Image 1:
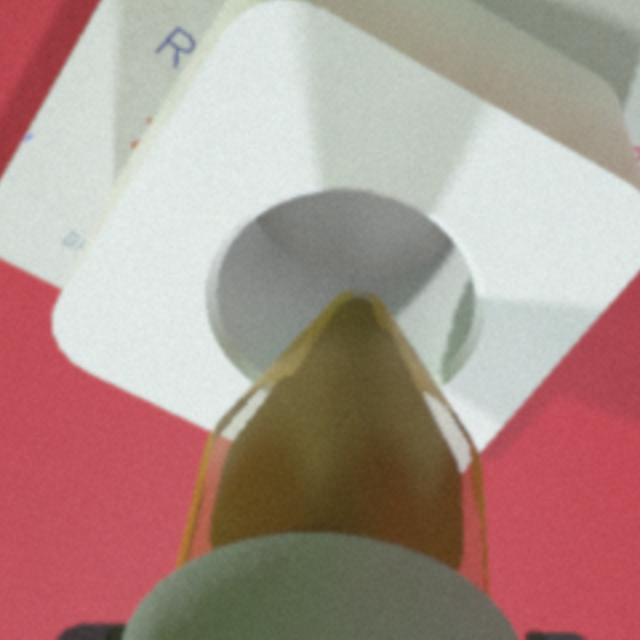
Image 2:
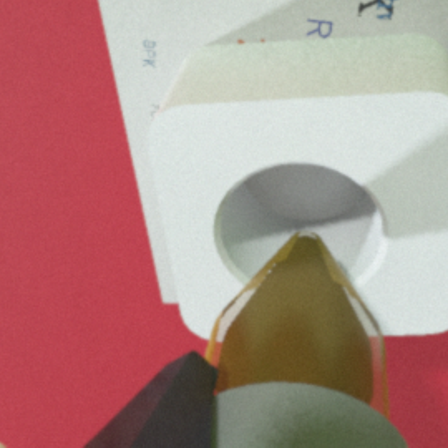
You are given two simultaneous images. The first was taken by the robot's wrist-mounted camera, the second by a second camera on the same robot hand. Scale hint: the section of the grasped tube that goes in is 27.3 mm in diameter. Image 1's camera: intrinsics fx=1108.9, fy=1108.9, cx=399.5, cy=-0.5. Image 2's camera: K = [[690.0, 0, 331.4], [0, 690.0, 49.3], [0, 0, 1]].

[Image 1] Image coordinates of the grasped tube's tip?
(358,312)
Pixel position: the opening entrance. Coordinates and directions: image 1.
(345,306)
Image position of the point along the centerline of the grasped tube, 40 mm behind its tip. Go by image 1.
(328,627)
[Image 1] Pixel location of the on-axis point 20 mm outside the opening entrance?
(330,435)
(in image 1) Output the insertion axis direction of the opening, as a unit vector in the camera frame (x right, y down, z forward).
[0.03, -0.39, 0.92]
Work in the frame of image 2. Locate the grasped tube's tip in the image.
(305,245)
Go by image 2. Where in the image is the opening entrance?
(300,236)
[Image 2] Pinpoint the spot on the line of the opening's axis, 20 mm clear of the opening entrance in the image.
(293,315)
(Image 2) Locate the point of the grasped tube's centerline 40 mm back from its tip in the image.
(289,441)
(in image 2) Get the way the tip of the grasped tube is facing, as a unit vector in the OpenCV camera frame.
[0.02, -0.40, 0.92]
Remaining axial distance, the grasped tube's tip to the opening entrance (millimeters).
1 mm
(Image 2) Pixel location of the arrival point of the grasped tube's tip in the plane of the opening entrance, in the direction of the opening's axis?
(306,241)
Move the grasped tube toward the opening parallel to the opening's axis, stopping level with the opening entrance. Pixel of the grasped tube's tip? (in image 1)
(358,306)
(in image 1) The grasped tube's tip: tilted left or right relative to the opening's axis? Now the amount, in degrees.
0°
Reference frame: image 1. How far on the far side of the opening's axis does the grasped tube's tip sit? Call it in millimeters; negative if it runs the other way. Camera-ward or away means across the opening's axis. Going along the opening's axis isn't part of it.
0
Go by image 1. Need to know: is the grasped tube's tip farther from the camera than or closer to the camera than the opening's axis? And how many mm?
0 mm
